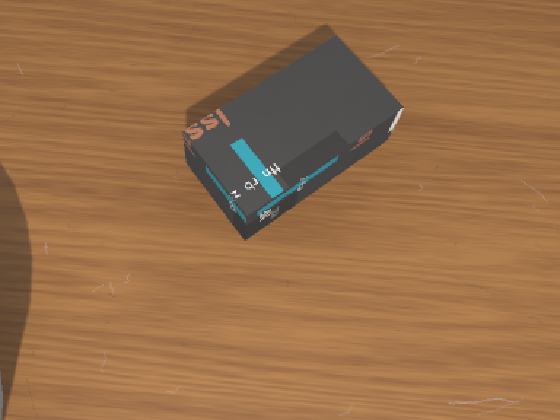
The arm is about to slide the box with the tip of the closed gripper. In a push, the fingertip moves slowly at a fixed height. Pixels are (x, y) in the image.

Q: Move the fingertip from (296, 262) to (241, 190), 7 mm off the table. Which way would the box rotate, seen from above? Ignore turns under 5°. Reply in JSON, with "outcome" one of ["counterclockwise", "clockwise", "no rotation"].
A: {"outcome": "clockwise"}
